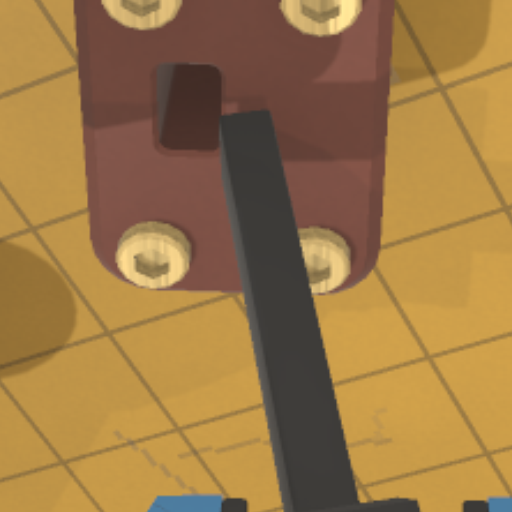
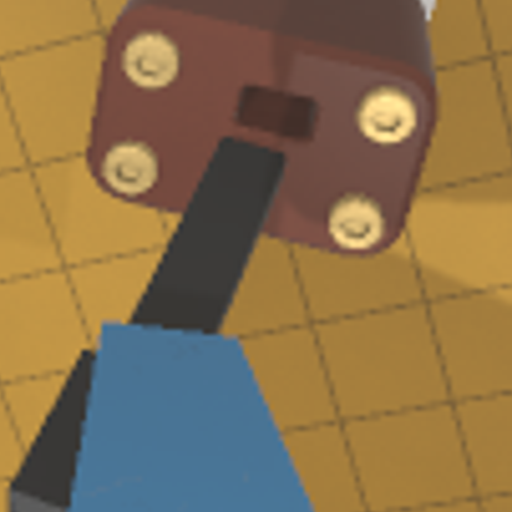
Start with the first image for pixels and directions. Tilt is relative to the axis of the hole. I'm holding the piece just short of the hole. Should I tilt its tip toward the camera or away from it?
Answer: Away from the camera.

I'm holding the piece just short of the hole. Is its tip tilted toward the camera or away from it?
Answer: Toward the camera.

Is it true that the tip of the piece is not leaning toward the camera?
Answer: No

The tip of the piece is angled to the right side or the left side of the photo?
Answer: It is angled to the left side.

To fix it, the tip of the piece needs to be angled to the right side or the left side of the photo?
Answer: It needs to be angled to the right side.

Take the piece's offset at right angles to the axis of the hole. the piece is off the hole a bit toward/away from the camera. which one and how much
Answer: away, 0.8 mm

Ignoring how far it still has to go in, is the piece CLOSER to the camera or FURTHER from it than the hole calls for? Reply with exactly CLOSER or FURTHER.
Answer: FURTHER

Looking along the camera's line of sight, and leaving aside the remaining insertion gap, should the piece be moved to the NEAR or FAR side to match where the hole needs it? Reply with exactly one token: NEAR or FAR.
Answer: NEAR

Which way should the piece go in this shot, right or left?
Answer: It should go left.

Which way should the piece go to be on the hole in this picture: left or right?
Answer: left

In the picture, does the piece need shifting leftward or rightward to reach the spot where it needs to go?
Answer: It needs shifting leftward.
